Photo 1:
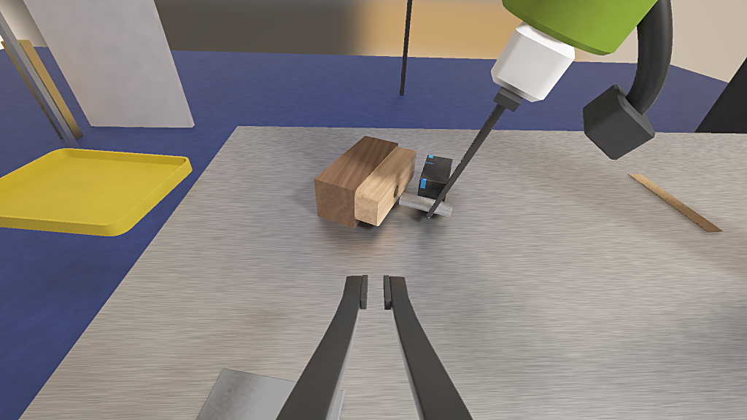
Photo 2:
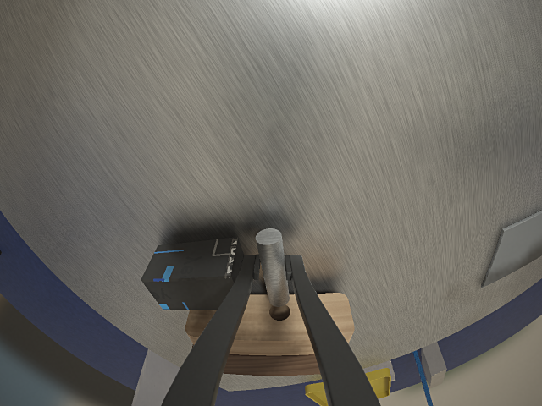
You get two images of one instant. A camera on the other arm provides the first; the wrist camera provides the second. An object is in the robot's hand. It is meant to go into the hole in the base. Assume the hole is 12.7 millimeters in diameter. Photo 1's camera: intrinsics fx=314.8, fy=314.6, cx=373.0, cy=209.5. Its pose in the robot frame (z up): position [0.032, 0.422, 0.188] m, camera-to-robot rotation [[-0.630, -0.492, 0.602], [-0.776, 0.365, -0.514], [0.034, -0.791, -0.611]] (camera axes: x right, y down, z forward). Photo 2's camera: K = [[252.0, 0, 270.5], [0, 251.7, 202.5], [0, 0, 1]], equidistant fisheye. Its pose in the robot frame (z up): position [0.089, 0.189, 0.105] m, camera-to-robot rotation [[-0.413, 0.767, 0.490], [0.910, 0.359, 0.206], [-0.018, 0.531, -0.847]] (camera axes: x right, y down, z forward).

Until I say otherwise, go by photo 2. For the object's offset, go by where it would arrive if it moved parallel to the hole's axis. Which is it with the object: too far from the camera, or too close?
Too far from the camera, 6 mm.
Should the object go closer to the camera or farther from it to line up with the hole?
Closer
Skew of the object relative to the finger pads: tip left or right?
Right
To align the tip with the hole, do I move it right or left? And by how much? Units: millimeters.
0 mm
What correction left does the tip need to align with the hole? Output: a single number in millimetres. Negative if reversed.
0
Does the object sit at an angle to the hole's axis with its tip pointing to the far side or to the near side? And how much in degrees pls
Near side, 1 deg
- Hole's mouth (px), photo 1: [396, 191]
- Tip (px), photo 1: [400, 198]
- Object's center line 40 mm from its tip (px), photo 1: [442, 208]
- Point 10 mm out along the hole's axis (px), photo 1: [406, 194]
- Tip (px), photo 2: [279, 298]
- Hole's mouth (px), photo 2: [279, 311]
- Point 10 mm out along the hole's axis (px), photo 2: [279, 302]
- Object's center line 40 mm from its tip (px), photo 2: [270, 250]
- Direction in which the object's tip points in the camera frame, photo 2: [0.12, 0.85, 0.51]
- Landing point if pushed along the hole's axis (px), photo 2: [279, 303]
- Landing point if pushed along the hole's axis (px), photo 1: [395, 196]
